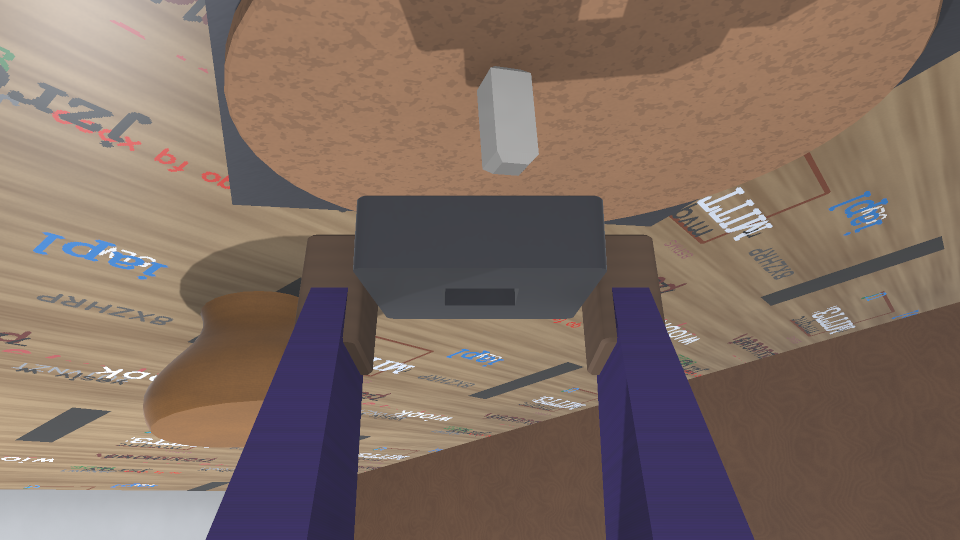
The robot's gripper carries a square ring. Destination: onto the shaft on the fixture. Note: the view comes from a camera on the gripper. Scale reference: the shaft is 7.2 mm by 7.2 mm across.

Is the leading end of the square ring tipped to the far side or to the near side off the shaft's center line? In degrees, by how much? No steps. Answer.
far side, 1 deg
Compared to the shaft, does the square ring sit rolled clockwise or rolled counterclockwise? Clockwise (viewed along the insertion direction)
counterclockwise
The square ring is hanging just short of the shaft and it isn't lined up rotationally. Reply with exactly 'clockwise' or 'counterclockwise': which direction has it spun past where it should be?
counterclockwise
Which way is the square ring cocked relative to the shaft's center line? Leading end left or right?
right
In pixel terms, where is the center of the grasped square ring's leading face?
(479, 235)
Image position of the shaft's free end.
(510, 169)
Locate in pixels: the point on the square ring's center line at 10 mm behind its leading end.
(479, 296)
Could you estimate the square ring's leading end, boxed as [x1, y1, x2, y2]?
[354, 194, 605, 265]
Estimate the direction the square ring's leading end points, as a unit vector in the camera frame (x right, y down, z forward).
[0.00, -0.96, 0.27]
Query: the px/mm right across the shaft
6.1
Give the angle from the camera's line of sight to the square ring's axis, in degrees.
71 deg
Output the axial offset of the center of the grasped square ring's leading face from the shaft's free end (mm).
11 mm
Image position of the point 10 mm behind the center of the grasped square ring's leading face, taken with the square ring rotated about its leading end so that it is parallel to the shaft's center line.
(484, 296)
